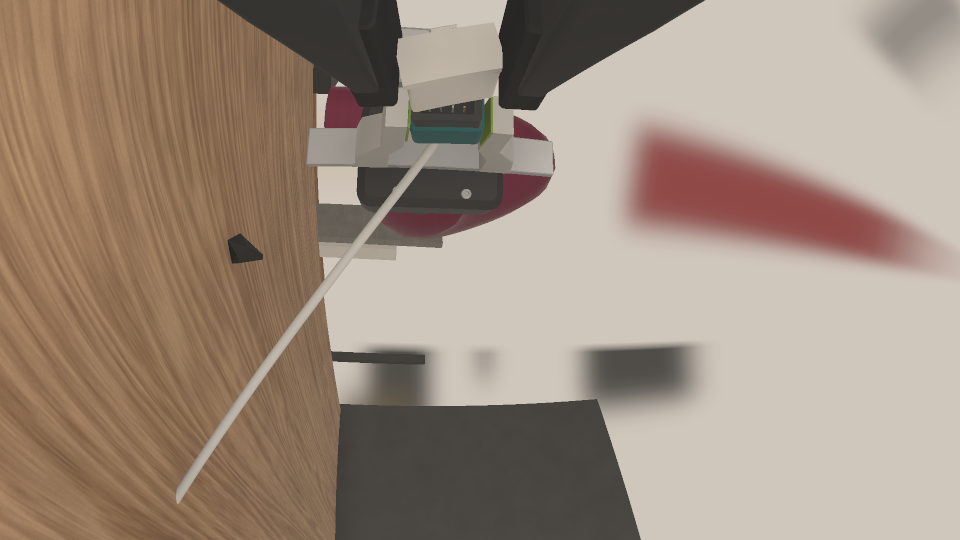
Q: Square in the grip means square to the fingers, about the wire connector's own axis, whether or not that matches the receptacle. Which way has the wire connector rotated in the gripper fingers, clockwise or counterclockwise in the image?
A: Counterclockwise
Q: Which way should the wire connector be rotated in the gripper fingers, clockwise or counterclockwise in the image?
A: Clockwise
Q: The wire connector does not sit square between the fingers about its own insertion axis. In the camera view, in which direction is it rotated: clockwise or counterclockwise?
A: Counterclockwise
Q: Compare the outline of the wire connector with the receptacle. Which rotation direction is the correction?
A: Clockwise
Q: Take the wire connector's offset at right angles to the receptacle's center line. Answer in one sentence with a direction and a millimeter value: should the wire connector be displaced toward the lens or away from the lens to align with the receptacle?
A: It should be displaced 15.8 mm away from the lens.
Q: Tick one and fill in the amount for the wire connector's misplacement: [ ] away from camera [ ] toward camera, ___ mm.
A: Toward camera, 15.8 mm
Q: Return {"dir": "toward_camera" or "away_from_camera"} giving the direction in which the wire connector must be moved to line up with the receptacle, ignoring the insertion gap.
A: {"dir": "away_from_camera"}
